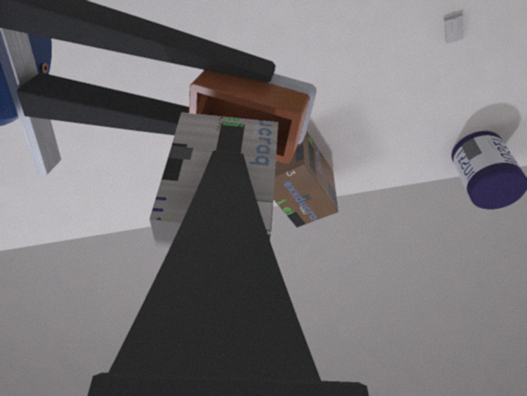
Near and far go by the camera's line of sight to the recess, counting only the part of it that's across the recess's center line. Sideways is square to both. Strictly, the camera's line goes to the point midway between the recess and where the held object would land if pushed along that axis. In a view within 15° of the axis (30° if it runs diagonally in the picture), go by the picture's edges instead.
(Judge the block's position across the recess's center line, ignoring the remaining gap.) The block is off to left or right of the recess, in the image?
Left
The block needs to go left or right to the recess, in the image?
Right
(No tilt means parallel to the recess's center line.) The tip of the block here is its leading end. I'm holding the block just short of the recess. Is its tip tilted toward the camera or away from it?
Toward the camera.
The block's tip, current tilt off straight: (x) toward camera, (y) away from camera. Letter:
x
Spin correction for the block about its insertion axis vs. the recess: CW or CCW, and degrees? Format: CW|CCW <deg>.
CW 2.8
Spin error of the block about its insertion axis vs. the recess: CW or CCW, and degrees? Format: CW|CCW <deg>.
CCW 2.8
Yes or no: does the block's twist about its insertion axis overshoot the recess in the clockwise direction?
No
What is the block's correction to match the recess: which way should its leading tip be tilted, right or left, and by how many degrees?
Right, 15.7 degrees
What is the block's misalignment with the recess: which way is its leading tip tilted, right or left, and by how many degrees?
Left, 15.7 degrees
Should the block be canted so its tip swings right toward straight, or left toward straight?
Right
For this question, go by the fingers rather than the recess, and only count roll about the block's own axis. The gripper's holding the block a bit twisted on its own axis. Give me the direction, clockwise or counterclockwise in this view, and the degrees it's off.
Counterclockwise, 3.7°
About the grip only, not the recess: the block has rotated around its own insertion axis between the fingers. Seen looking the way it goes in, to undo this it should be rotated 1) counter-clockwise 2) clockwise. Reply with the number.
2
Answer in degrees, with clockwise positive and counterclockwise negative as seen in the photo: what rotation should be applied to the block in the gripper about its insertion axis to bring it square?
+3.7°
